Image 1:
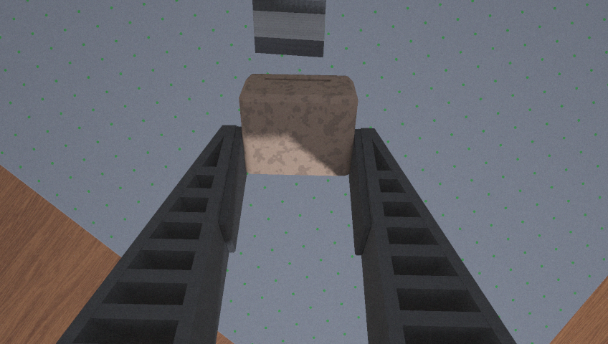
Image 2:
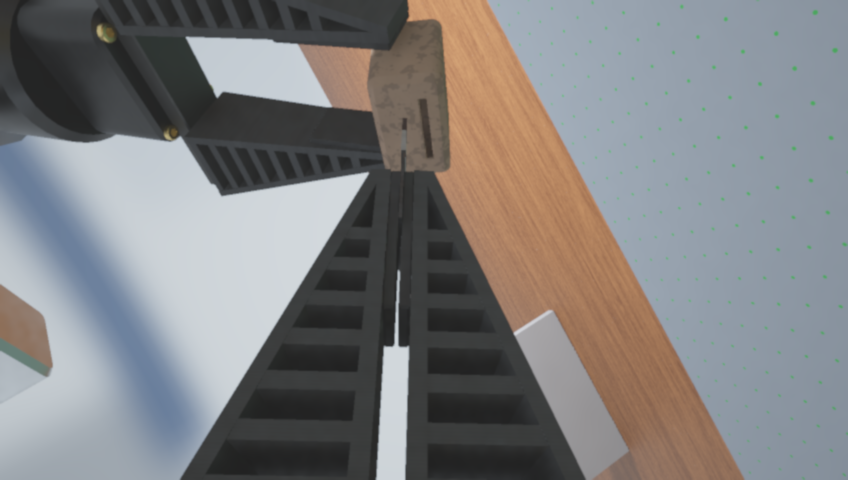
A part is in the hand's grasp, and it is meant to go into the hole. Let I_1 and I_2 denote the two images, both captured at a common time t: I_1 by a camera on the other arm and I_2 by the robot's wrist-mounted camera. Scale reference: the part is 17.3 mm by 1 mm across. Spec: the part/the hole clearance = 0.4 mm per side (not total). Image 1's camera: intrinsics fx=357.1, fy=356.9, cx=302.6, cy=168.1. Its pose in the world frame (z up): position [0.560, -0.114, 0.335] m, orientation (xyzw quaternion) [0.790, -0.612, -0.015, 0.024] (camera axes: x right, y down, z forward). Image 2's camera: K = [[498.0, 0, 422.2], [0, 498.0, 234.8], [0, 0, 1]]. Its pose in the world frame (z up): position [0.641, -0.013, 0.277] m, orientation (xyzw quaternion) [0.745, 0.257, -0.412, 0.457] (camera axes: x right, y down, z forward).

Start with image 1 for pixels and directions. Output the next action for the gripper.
Roll the part 8° counterclockwise, as seen from its rear end. Shift the part 2 mm right and 5 mm farther from the camera. Then push it straight in.
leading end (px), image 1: (289, 54)
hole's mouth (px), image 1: (298, 79)
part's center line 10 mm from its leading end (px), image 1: (288, 11)
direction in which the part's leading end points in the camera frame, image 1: [-0.02, 0.82, 0.57]
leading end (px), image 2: (404, 148)
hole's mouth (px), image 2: (426, 130)
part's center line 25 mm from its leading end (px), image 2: (400, 235)
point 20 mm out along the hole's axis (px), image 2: (426, 192)
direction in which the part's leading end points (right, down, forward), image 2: [0.01, -0.79, 0.62]
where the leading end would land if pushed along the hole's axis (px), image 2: (405, 125)
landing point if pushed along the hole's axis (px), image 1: (289, 85)
